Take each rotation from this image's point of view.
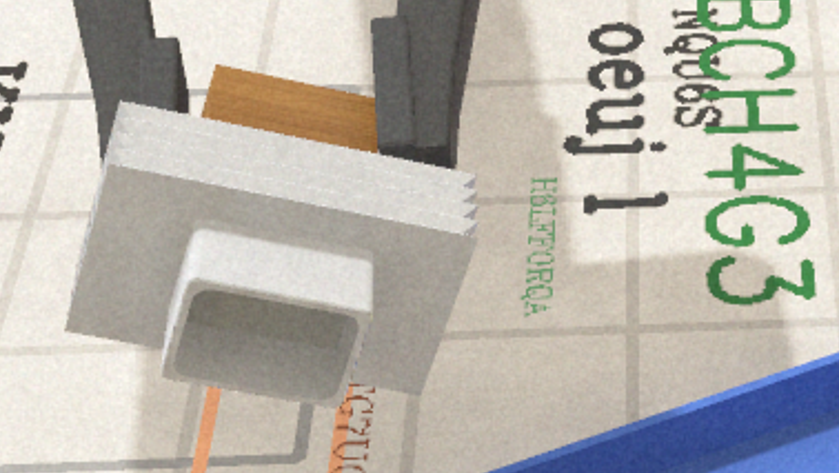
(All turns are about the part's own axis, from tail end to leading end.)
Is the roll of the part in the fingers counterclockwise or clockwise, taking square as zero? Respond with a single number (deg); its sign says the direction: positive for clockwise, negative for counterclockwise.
20
